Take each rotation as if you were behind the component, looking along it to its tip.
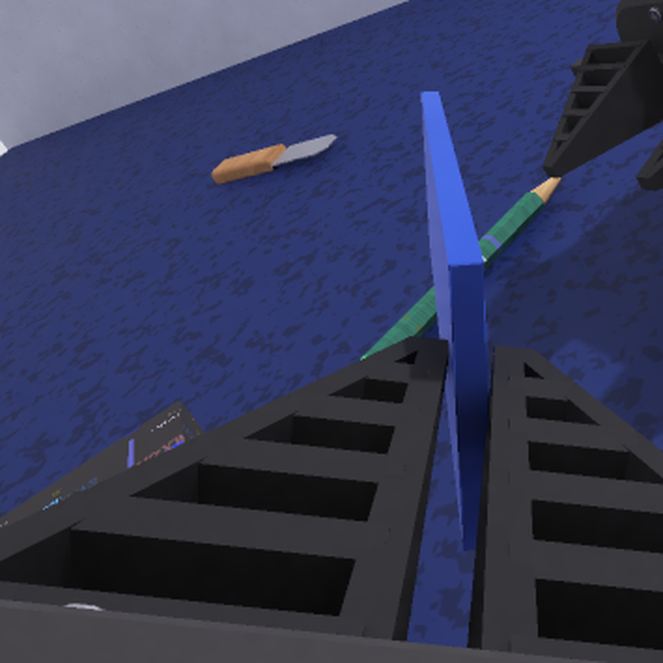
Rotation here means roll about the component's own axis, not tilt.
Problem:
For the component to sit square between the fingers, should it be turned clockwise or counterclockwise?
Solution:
Clockwise
